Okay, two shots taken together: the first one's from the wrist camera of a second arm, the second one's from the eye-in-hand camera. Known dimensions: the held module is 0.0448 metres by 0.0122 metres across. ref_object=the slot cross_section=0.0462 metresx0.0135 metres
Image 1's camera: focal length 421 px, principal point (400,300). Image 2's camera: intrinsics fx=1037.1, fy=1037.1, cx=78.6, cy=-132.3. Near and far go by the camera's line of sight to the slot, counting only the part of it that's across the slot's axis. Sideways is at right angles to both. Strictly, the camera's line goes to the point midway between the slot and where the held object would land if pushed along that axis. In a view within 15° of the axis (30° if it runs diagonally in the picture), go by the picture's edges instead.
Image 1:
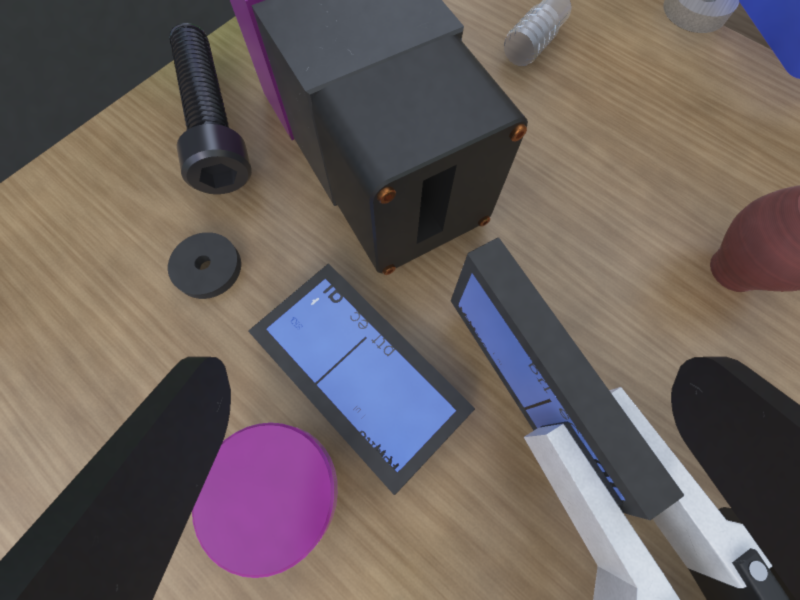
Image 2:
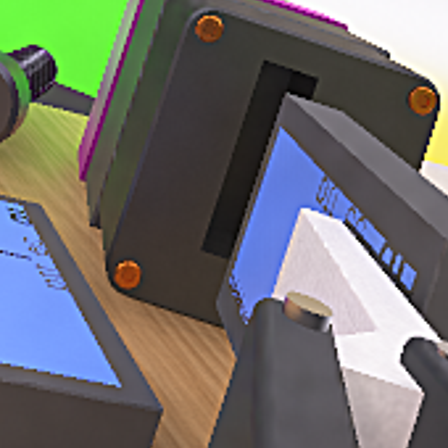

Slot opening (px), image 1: (434,209)
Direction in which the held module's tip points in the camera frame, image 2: [-0.02, 0.02, 1.00]

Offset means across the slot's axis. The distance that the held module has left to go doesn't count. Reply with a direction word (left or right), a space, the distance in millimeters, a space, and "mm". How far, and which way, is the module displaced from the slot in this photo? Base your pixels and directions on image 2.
left 1.8 mm
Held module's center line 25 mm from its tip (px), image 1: (509,328)
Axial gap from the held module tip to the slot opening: 29.2 mm
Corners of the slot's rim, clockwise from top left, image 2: (263,59), (318,78), (256,269), (200,250)
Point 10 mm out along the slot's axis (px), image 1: (447,229)
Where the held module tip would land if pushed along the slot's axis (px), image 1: (430,212)
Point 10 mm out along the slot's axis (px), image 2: (268,176)
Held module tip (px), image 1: (471,272)

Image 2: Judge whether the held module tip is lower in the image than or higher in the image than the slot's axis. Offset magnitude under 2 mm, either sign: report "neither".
neither

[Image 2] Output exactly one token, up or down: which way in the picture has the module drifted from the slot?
down
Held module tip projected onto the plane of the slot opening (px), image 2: (252,168)
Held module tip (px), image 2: (278,207)

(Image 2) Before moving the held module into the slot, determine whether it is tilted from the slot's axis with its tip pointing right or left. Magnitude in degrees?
0°
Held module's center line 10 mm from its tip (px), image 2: (289,223)
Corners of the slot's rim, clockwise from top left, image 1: (422,180), (457,164), (442,231), (416,244)

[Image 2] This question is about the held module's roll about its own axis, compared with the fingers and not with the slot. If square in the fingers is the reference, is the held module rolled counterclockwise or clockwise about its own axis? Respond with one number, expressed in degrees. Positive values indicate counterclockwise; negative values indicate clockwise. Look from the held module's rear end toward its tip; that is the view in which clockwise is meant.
0
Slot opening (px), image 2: (259,164)

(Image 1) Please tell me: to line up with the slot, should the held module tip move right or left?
Right
